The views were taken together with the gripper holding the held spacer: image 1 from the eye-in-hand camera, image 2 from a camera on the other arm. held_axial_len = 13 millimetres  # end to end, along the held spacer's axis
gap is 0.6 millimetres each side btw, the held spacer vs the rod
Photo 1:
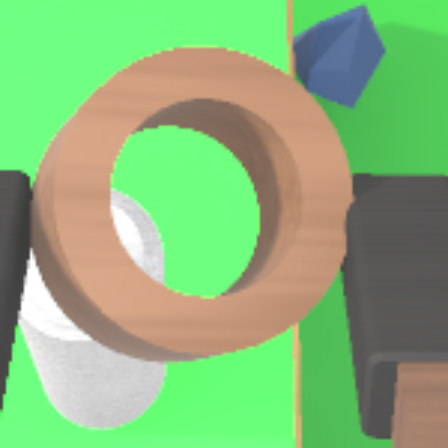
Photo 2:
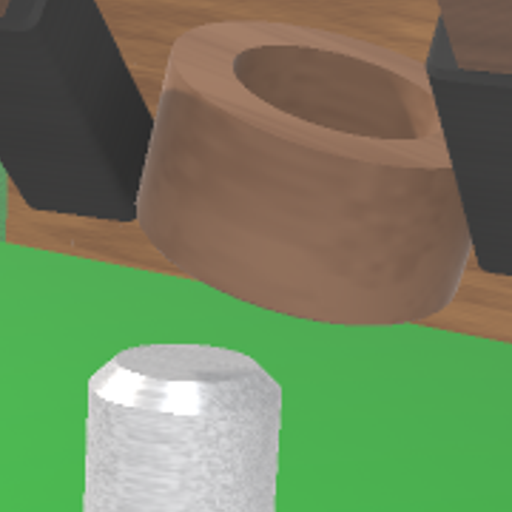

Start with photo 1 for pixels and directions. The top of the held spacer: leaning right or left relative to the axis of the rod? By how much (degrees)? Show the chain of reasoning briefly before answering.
Bottom at (171, 217)
10 mm back along its center line: (198, 201)
If it were straight, that would be at (171, 183)
The difference has a component of 25.7 px right
At about 11.62 px/mm, that's 25.7 / 11.62 = 2.2 mm
Its top leans asin(2.2 / 10) = 13° that way, so its bottom points left
=> 13 degrees right
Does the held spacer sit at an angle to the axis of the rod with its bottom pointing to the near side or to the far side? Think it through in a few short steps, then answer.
Bottom at (171, 217)
10 mm back along its center line: (198, 201)
If it were straight, that would be at (171, 183)
The difference has a component of 19.6 px to the near side
At about 11.11 px/mm, that's 19.6 / 11.11 = 1.8 mm
Its top leans asin(1.8 / 10) = 10° that way, so its bottom points to the far side
=> Far side
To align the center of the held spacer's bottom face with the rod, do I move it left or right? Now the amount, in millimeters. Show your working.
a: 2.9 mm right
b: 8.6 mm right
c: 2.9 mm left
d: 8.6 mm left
Bottom at (171, 217), rod at (82, 255)
Gap along the axis ≈ 10.8 mm
Pushed straight on, it lands at (171, 248)
Its miss has a component of 88.8 px right
Scale that way ≈ 10.35 px/mm
Offset = 88.8 / 10.35 = 8.6 mm
=> d
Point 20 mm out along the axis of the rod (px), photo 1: (71, 193)
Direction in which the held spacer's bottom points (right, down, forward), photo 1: [-0.35, 0.28, 0.90]
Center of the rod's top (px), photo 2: (187, 362)
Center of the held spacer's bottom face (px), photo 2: (297, 244)
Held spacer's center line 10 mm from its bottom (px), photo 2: (329, 129)
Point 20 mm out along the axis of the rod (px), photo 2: (199, 117)
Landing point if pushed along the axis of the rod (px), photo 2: (289, 376)
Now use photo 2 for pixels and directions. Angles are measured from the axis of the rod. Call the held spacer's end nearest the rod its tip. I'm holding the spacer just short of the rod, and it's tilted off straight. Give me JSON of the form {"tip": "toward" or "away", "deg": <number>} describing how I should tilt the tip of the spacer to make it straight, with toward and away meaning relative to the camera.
{"tip": "toward", "deg": 13}
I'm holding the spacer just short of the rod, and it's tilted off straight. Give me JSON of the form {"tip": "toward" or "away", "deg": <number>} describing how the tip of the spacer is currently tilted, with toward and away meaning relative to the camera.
{"tip": "away", "deg": 13}
